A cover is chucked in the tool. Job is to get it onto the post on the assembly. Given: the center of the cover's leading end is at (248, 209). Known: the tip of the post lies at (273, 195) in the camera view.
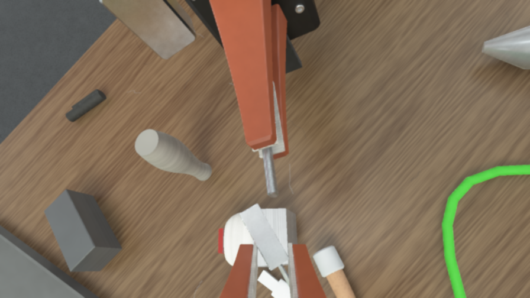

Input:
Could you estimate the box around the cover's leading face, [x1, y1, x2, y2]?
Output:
[239, 203, 257, 216]

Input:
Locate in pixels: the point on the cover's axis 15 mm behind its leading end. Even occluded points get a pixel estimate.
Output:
(268, 245)

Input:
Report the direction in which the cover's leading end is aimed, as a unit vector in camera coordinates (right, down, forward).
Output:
[-0.51, -0.83, 0.21]

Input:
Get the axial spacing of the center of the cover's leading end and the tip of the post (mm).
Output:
3 mm

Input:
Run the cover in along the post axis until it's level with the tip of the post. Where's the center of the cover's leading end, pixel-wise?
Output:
(247, 203)

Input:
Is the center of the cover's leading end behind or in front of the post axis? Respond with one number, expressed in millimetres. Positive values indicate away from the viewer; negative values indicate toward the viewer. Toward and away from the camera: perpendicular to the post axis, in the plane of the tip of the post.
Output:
5

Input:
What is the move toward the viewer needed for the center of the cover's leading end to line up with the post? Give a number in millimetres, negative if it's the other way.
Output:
5

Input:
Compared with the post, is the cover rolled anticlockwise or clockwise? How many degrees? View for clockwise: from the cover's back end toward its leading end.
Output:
Clockwise, 23°

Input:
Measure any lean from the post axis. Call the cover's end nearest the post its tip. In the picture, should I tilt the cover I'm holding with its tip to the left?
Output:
No

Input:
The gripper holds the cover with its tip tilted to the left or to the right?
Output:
The tip is tilted to the left.

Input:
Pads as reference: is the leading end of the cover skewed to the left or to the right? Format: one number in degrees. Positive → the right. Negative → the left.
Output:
-31

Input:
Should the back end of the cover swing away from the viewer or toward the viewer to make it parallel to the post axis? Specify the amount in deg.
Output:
Toward, 14°

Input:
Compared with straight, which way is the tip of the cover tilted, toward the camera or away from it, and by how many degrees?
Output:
Toward the camera, 14°
